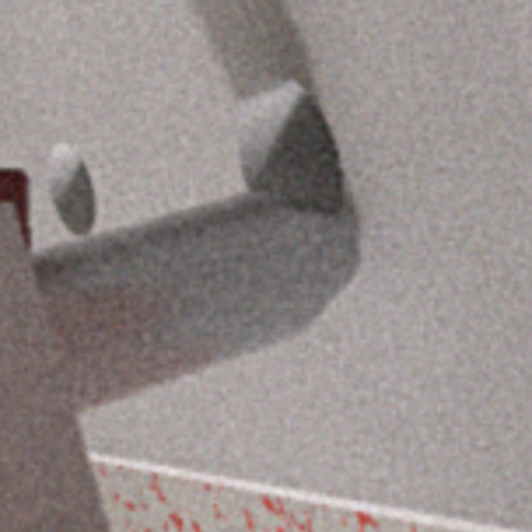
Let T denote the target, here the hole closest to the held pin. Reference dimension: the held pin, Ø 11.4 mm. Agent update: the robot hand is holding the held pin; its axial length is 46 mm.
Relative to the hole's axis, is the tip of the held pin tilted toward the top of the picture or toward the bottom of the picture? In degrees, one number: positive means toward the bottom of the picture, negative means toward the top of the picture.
0

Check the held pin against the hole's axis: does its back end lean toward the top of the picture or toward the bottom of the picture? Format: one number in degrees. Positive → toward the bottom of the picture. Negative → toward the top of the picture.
0

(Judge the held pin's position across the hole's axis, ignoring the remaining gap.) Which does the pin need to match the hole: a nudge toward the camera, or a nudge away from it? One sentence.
It needs a nudge away from the camera.

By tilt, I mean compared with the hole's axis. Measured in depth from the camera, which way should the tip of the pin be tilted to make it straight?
Toward the camera

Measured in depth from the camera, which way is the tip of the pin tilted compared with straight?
Away from the camera
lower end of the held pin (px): (334, 245)
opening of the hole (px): (287, 161)
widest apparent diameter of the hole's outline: 173 px
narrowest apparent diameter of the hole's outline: 98 px
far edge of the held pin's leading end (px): (311, 251)
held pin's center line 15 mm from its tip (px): (175, 295)
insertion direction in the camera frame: [0.85, -0.20, 0.48]
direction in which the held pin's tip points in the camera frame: [0.83, -0.18, 0.53]
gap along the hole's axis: 1.3 mm
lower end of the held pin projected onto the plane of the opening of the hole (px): (347, 241)
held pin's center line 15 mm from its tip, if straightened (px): (169, 297)
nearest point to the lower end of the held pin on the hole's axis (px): (275, 164)
